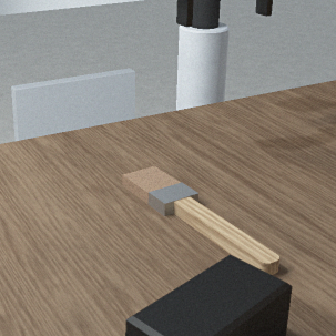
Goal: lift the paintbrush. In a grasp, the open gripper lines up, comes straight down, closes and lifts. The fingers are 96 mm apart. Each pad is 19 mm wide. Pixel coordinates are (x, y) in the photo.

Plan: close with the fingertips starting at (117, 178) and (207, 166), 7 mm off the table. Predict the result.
It's held firmly, and lifts cleanly.
